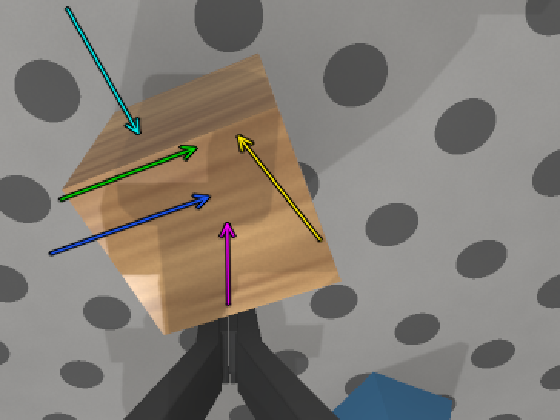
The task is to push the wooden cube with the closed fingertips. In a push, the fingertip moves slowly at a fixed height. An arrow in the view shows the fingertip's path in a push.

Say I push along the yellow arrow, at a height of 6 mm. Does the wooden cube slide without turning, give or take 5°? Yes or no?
No
